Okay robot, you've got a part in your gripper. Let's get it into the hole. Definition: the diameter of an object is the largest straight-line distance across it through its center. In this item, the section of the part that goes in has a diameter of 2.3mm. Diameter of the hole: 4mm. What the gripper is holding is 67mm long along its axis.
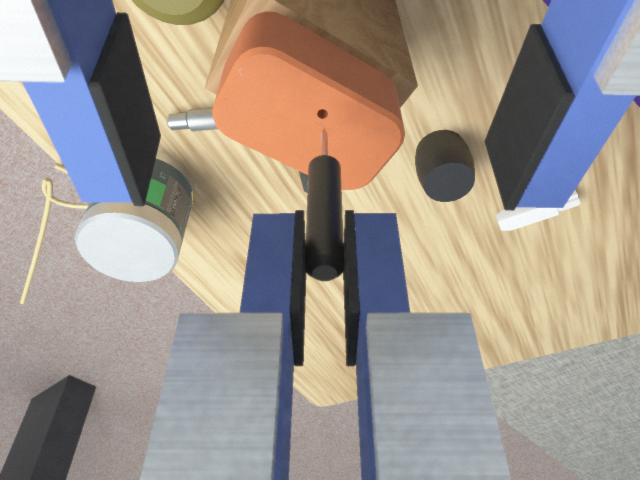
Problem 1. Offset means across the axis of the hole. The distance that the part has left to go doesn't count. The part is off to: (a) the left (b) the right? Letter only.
b
